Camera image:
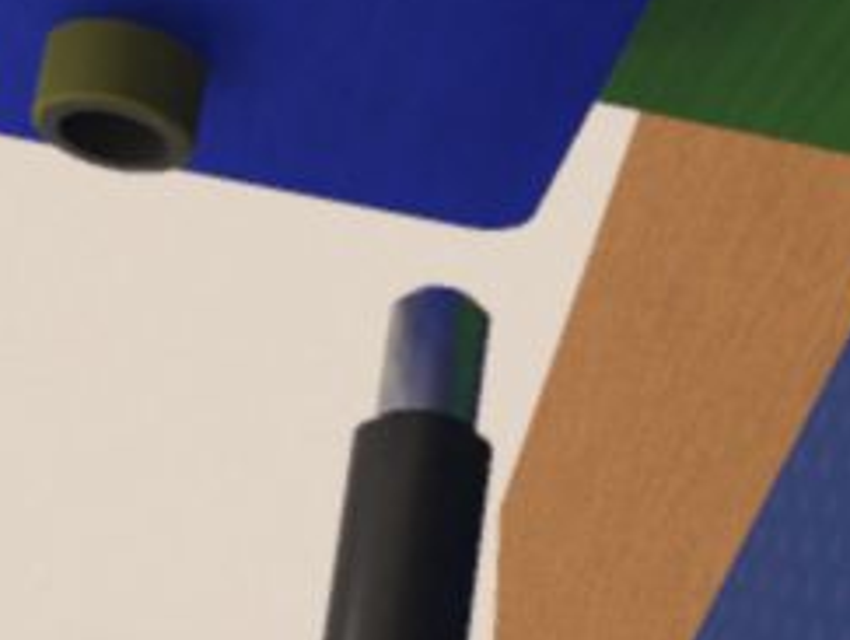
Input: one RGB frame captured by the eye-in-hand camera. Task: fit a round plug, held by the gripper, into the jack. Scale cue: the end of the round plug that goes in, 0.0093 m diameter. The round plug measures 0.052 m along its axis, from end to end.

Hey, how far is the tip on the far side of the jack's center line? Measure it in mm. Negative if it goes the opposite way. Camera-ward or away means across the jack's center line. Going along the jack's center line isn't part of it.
9

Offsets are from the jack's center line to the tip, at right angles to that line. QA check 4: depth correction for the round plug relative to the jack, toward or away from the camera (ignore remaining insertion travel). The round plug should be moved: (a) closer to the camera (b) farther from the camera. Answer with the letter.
a

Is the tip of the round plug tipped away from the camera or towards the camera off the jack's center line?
Away

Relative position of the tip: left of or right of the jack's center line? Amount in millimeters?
31 mm right

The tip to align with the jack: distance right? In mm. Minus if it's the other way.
-31
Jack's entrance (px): [113, 137]
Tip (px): [442, 301]
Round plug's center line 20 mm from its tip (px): [414, 506]
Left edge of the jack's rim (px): [57, 126]
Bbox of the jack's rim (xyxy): [57, 109, 168, 164]
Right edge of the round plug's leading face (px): [477, 308]
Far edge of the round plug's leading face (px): [436, 316]
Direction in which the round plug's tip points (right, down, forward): [0.14, -0.96, 0.23]
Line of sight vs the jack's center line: 65°
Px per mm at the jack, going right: 11.7

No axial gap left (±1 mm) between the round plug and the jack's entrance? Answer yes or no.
No
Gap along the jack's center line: 5 mm
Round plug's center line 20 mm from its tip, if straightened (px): [409, 510]
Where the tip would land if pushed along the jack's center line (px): [451, 247]
